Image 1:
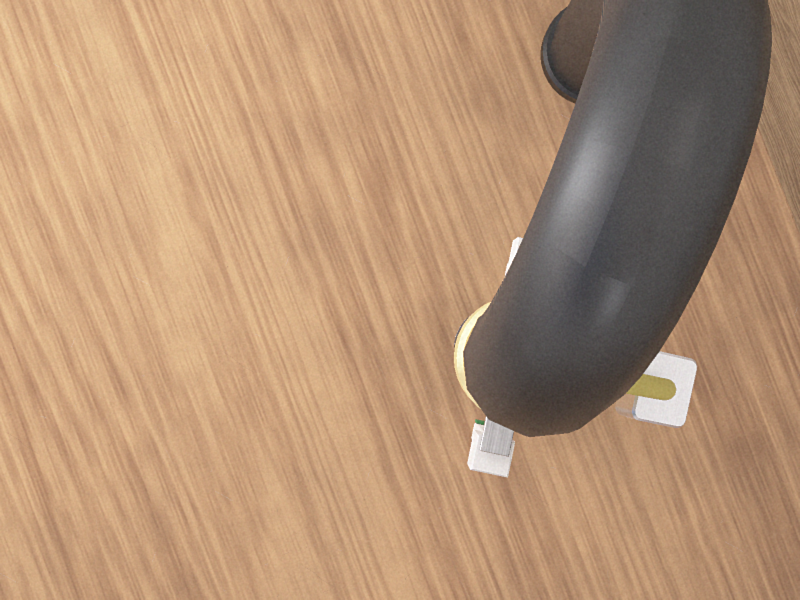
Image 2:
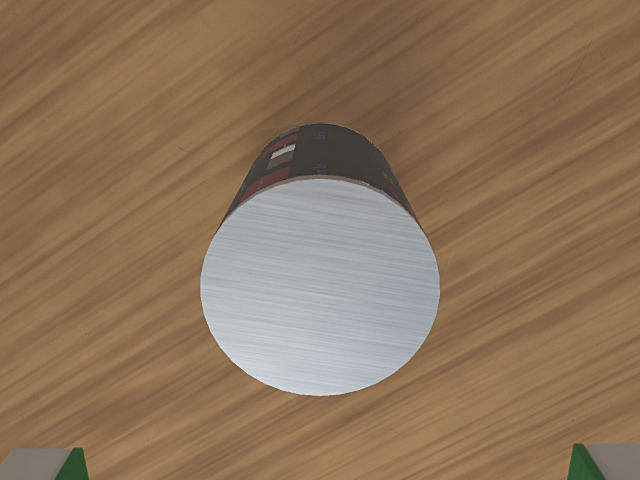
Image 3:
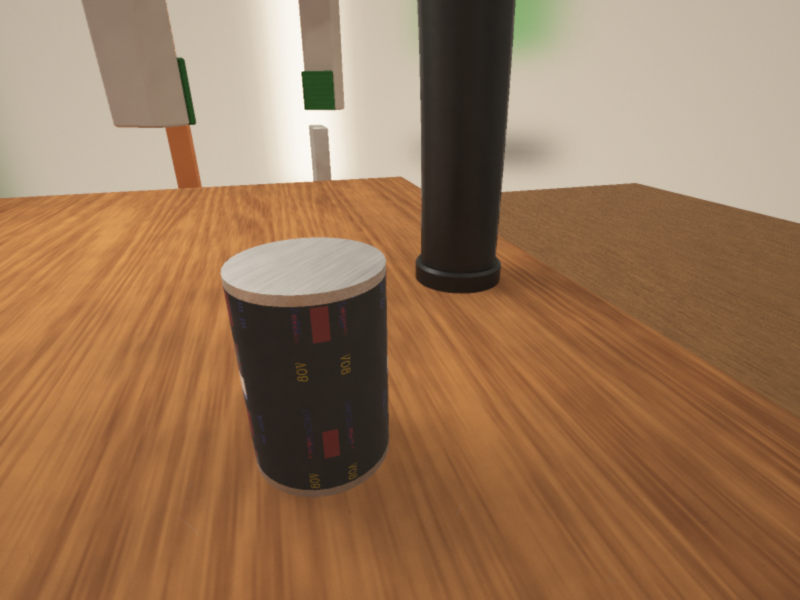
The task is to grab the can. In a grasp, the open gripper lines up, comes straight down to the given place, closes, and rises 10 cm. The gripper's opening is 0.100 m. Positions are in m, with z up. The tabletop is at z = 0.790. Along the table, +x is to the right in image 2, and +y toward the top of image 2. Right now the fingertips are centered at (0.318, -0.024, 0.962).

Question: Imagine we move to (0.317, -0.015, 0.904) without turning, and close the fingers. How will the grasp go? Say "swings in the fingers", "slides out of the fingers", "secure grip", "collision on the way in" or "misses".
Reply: misses

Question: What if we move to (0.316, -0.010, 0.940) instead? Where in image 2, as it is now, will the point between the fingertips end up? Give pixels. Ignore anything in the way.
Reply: (318, 357)

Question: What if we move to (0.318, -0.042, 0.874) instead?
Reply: (325, 335)

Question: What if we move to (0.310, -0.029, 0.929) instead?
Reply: (297, 395)

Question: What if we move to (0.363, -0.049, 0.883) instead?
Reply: (449, 364)

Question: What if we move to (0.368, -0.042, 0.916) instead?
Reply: (494, 408)
